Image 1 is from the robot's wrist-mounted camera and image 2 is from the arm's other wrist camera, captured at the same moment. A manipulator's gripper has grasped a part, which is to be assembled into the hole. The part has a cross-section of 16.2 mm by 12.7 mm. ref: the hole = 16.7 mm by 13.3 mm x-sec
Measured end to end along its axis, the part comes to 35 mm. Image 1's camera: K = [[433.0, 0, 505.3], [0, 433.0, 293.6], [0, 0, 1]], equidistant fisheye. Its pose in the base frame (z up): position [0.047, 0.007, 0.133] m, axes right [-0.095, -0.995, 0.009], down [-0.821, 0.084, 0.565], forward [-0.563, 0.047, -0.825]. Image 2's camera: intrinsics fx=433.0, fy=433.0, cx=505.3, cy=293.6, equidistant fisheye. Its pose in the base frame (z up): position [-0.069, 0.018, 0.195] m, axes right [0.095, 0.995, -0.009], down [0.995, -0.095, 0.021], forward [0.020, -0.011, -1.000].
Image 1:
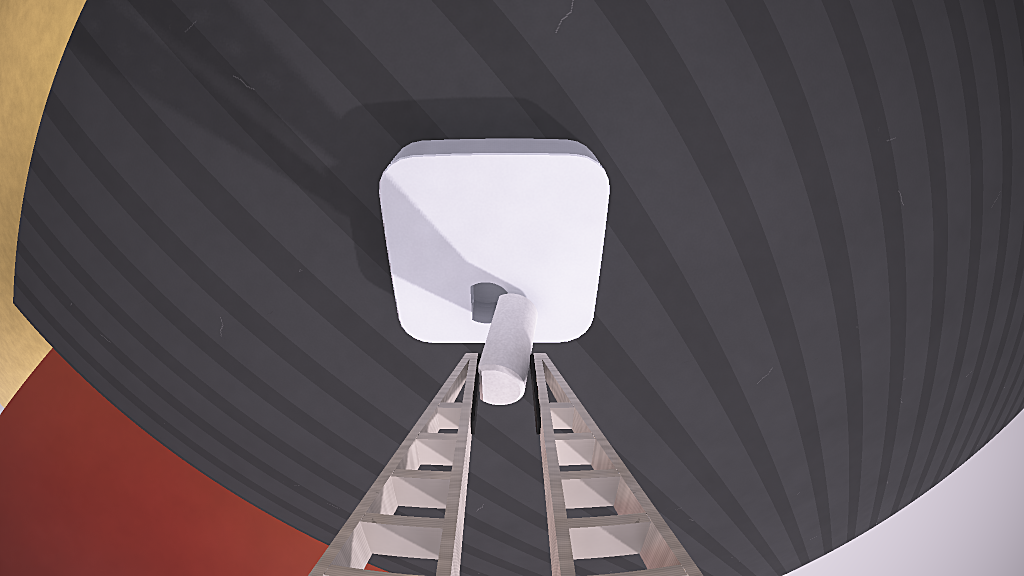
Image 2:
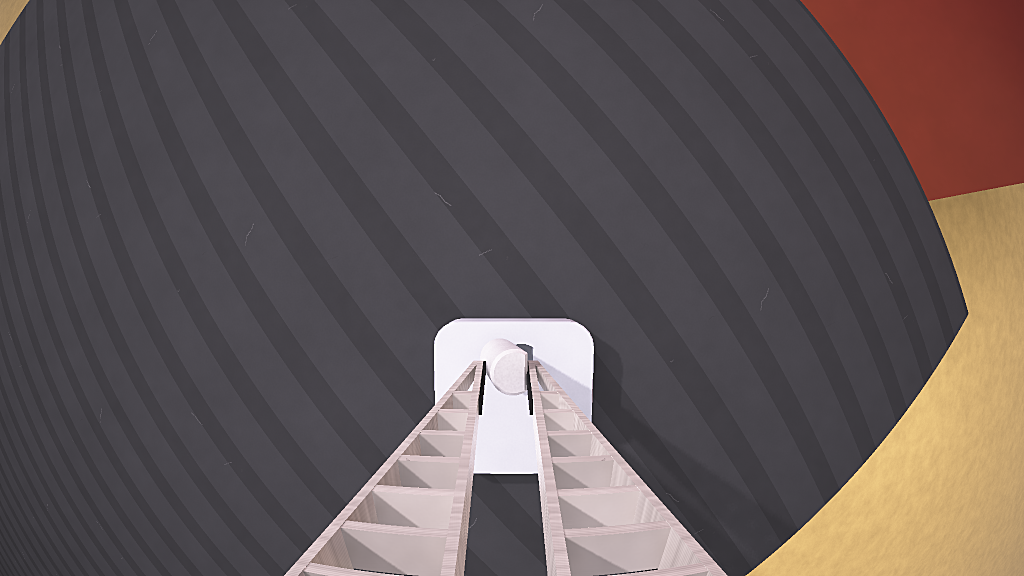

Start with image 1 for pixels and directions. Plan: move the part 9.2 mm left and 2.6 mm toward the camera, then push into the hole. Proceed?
Not yet. Tilt the part's back end 10° right, pivoting on its leading end. Then make that move, and push it straight in.
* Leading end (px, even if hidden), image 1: (513, 311)
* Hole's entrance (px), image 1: (486, 303)
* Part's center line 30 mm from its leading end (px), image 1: (498, 375)
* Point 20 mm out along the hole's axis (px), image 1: (484, 343)
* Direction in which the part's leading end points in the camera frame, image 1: [0.16, -0.57, 0.81]
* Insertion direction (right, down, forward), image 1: [-0.01, -0.57, 0.82]
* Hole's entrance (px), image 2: (521, 363)
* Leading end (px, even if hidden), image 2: (499, 357)
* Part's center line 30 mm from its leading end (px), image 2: (511, 370)
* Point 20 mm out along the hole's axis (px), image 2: (522, 373)
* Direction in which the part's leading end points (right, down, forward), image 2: [-0.16, -0.01, 0.99]
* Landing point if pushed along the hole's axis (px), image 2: (499, 357)
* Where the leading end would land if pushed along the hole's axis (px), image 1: (513, 310)
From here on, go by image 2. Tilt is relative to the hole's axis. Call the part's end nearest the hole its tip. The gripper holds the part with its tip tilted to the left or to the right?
The tip is tilted to the left.
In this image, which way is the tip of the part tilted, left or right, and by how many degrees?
Left, 10 degrees
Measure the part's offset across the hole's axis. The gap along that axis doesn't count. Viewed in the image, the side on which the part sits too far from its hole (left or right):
Left
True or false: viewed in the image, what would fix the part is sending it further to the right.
True
